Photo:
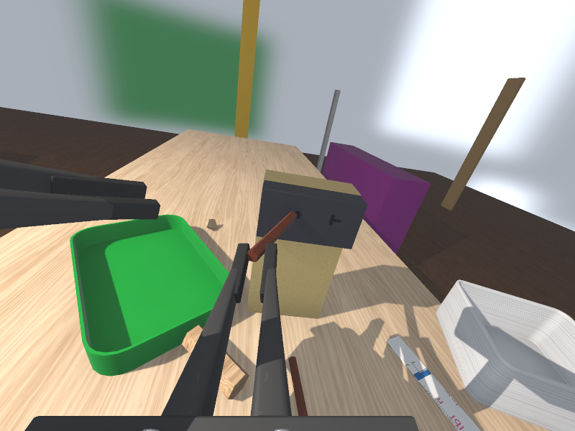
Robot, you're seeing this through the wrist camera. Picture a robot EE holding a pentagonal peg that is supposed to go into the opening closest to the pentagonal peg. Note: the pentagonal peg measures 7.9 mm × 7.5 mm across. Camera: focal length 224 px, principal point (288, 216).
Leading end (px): (292, 215)
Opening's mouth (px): (297, 215)
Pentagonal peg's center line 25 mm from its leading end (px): (282, 226)
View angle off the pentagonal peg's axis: 28°
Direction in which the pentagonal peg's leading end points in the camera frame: [0.35, -0.33, 0.88]
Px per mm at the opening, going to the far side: 1.0

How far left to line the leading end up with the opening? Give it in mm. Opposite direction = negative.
-4

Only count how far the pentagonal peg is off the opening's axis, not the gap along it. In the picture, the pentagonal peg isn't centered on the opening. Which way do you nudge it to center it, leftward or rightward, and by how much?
Rightward, 4 mm

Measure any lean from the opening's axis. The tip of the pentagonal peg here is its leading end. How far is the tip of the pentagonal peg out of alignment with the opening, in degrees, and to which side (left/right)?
21 degrees, right

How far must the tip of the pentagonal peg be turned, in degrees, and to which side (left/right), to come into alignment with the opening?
21 degrees, left

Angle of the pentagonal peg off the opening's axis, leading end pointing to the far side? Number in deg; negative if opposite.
9

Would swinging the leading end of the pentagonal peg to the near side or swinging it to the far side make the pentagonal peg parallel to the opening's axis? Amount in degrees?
9° to the near side

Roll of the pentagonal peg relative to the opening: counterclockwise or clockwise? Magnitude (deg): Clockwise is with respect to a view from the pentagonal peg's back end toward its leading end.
Can't tell exactly from this view: somewhere between 5° clockwise and 24° counterclockwise. A closer look or another angle would help.

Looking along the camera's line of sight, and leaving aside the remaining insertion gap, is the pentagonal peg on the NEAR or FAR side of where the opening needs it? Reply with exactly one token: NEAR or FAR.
NEAR

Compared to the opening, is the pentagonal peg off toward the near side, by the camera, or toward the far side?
Toward the near side, 2 mm.
